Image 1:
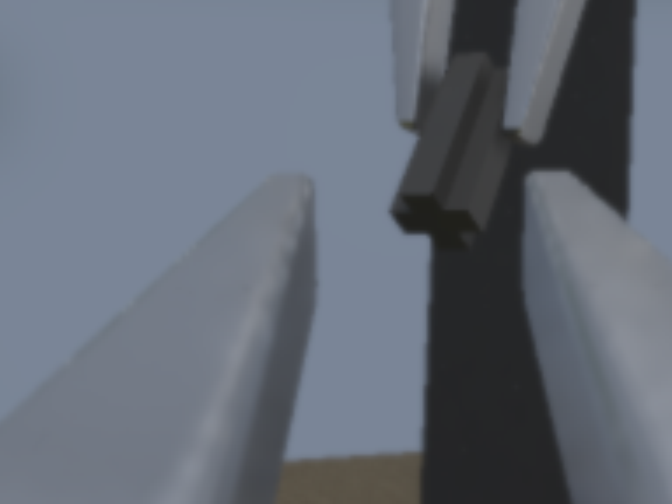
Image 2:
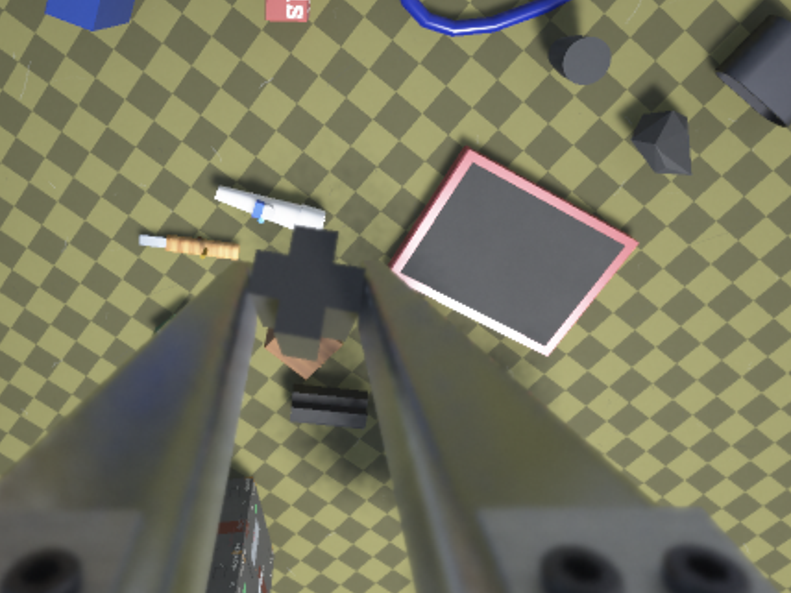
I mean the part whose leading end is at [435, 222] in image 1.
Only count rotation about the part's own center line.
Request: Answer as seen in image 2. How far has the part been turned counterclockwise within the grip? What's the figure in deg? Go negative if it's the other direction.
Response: -11
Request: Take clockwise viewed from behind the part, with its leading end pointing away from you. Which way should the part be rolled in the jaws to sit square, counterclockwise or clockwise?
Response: Counterclockwise
